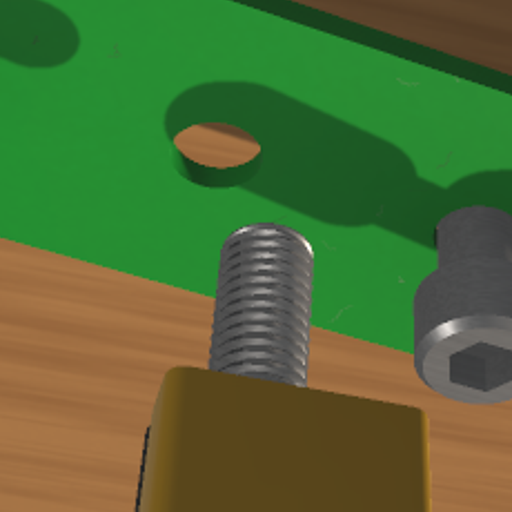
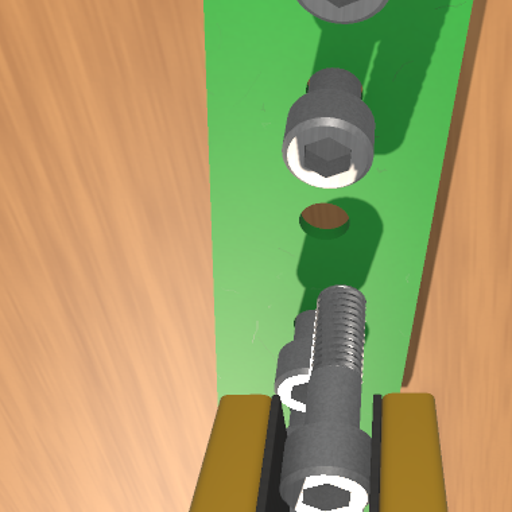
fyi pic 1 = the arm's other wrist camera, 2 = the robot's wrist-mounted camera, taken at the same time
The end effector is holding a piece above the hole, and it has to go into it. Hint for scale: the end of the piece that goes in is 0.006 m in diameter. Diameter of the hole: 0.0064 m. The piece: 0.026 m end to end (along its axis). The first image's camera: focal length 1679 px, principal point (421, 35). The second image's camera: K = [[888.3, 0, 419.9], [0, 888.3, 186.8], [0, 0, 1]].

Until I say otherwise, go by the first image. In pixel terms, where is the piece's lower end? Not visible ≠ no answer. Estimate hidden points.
(267, 251)
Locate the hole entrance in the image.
(216, 156)
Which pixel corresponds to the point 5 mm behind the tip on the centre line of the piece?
(262, 313)
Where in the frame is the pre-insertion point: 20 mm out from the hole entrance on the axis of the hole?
(188, 395)
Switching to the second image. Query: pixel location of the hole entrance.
(324, 221)
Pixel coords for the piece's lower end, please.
(341, 300)
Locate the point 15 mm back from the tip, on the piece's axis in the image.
(333, 405)
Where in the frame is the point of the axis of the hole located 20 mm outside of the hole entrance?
(311, 348)
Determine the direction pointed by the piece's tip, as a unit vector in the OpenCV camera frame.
[-0.01, -0.66, 0.76]
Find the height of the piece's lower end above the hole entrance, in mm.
9.9
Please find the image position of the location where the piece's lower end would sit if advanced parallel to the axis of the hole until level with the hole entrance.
(346, 242)
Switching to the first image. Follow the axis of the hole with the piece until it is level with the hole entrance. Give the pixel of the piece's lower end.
(276, 141)
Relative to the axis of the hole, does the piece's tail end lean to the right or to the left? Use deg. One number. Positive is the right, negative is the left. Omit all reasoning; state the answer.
0
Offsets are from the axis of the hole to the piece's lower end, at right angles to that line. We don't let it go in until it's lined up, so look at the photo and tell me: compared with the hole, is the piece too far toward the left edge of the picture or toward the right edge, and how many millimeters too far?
Toward the right edge, 4.0 mm
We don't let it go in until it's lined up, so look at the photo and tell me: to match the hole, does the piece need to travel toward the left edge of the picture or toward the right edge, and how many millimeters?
Toward the left edge, 4.0 mm
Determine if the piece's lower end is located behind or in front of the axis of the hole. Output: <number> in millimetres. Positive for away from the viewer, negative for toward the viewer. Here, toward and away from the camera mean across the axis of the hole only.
-1.9
